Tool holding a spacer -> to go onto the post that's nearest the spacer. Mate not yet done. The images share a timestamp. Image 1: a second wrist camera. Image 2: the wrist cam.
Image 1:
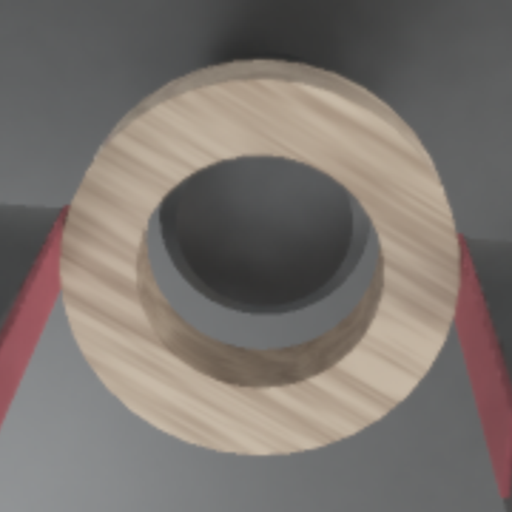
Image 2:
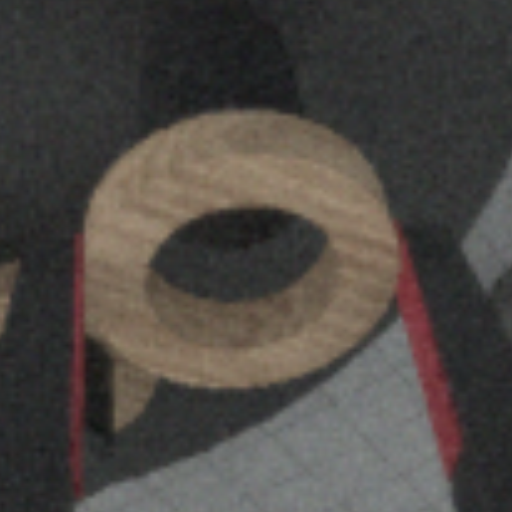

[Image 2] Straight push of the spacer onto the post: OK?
No. Swing the spacer's tail end 2° toward the camera, pivoting on its leading end. Move the spacer 1.2 mm toward the camera. Then slide it straight on.
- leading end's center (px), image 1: [263, 241]
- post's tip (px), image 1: [264, 225]
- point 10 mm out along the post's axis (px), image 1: [261, 263]
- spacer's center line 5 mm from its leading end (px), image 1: [261, 260]
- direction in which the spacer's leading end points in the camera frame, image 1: [-0.01, -0.24, 0.97]
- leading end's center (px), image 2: [236, 234]
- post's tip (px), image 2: [232, 191]
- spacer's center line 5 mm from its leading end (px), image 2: [240, 261]
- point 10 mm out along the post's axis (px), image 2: [238, 239]
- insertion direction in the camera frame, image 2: [-0.04, -0.52, 0.85]
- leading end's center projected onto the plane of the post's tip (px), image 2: [232, 198]
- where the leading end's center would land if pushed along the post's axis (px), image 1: [265, 214]

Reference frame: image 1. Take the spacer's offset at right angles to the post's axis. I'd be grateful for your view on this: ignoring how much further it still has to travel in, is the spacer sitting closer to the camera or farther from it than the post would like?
closer
